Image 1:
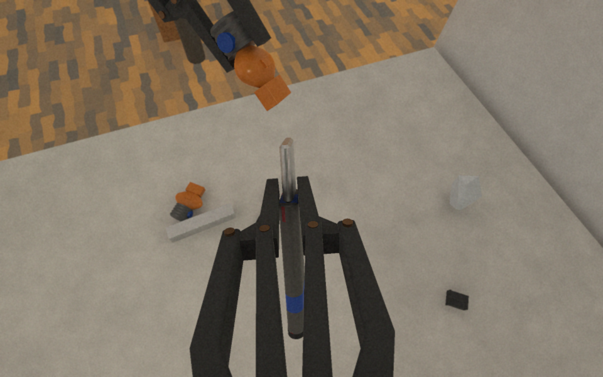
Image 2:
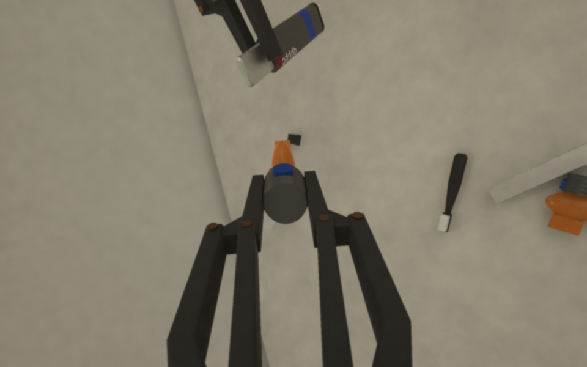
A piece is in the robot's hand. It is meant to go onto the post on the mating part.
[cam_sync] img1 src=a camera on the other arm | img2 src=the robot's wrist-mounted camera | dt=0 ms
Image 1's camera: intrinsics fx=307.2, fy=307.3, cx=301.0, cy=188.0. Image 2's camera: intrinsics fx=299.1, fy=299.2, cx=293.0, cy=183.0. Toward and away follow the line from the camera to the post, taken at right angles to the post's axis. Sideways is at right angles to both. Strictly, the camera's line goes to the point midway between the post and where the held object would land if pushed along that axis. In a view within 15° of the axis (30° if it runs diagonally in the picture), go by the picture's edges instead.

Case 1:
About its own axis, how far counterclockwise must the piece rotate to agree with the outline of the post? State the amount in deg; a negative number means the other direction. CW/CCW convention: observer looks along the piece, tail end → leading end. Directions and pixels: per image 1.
19

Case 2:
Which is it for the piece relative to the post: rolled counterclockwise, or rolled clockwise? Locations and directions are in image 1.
Clockwise

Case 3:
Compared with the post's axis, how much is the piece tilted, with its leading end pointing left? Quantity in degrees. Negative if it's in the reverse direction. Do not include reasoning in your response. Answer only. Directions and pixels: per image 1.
-31

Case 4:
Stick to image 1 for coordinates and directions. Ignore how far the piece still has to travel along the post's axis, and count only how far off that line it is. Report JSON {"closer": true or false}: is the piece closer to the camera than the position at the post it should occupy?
{"closer": false}

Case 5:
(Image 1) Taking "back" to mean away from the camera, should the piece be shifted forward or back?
forward

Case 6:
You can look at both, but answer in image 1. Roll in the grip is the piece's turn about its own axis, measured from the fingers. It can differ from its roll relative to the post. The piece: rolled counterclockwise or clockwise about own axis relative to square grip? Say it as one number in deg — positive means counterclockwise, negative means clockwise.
0

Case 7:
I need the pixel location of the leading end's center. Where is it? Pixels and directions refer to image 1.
[279, 101]

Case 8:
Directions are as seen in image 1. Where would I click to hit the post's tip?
[286, 141]

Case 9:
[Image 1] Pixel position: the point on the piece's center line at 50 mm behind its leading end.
[235, 36]

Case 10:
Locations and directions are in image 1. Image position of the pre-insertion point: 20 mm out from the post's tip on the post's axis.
[284, 103]

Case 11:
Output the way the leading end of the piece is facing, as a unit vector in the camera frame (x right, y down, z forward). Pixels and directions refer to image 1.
[0.55, 0.77, 0.31]

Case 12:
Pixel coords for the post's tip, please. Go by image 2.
[243, 73]

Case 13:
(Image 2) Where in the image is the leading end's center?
[283, 157]

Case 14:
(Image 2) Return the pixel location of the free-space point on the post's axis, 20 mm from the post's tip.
[226, 86]

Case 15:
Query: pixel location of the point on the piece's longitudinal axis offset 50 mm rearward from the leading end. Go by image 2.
[285, 194]

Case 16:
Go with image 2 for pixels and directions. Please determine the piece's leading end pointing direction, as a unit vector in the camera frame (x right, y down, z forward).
[-0.04, -0.49, 0.87]

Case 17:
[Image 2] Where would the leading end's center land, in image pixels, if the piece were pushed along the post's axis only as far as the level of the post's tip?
[292, 145]

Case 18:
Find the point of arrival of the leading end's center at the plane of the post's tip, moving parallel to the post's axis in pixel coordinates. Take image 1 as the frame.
[281, 123]

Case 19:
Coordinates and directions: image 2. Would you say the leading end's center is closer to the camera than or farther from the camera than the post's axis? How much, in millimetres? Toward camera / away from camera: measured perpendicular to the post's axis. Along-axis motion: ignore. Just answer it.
Farther, 14.1 mm

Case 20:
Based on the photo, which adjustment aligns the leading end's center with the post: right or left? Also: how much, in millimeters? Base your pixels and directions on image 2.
Left, 58.5 mm
